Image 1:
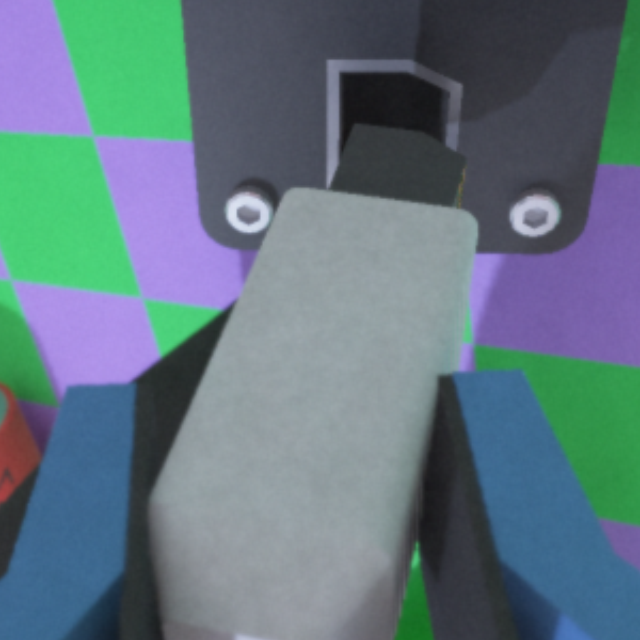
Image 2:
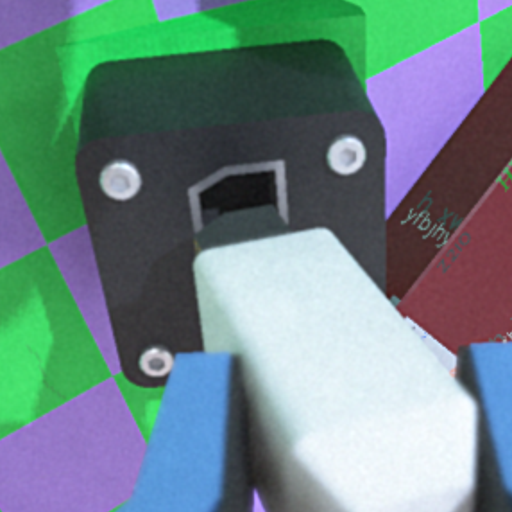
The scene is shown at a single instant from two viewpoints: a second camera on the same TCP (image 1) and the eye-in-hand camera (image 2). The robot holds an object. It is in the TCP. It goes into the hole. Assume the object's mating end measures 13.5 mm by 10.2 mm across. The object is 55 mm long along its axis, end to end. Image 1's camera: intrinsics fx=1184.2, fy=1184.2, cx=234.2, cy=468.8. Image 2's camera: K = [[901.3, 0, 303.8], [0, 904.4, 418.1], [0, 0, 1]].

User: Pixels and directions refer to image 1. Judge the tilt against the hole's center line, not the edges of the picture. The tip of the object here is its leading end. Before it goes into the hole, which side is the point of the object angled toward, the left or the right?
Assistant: It's angled toward the right.

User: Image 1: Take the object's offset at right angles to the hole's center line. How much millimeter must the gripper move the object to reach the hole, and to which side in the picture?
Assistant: 1.4 mm to the left

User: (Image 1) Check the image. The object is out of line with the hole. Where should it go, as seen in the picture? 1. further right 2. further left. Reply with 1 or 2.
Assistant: 2

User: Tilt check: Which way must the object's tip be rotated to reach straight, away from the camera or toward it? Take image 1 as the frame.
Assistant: The tip must be rotated 3° away from the camera.

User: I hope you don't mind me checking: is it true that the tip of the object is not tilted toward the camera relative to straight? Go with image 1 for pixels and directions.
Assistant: No

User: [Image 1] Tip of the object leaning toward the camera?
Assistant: Yes
